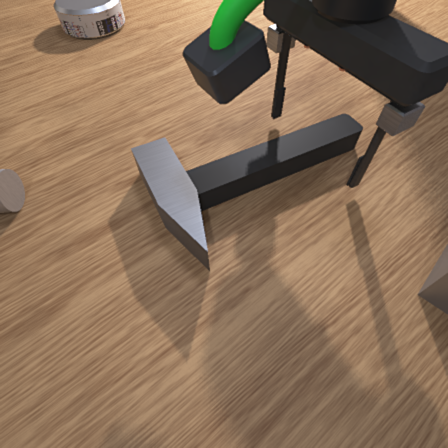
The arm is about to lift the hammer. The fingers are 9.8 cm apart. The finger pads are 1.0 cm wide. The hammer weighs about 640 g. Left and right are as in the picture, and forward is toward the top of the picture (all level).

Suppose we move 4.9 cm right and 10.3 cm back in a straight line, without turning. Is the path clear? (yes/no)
no
